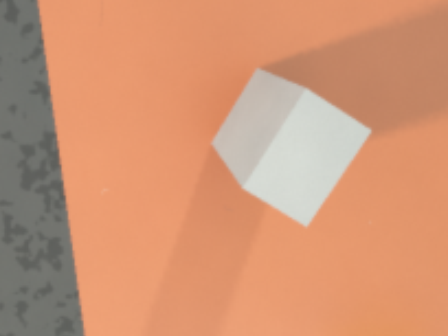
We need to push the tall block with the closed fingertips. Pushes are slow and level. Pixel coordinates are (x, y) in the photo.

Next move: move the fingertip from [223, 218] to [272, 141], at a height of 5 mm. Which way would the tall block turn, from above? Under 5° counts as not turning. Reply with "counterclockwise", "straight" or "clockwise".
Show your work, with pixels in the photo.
In the photo, it goes mostly up.
The center of mass is at [279, 137]. Projected to the push's height, it's at [260, 123].
The push's line passes right of the center of mass.
Pushing up, right of the center of mass, turns it counterclockwise.
Answer: counterclockwise
